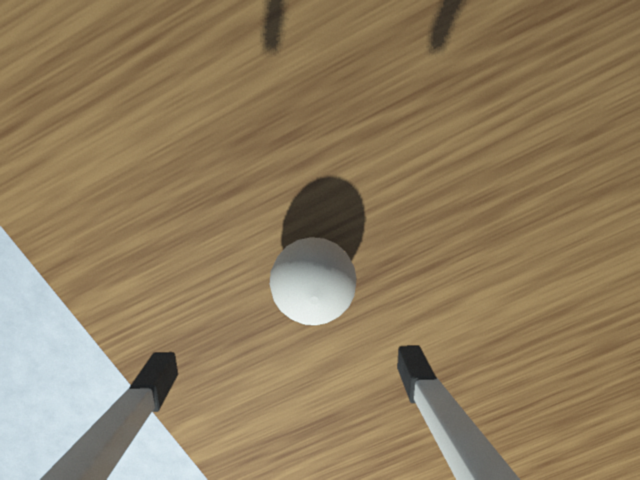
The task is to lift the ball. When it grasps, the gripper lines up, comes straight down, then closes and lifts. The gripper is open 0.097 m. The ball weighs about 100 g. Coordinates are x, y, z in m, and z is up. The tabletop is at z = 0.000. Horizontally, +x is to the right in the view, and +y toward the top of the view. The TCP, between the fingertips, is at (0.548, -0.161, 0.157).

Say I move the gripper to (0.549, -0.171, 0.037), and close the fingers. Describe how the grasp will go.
It's held firmly, and lifts cleanly.

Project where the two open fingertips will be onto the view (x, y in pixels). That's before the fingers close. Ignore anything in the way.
(235, 276) and (359, 273)
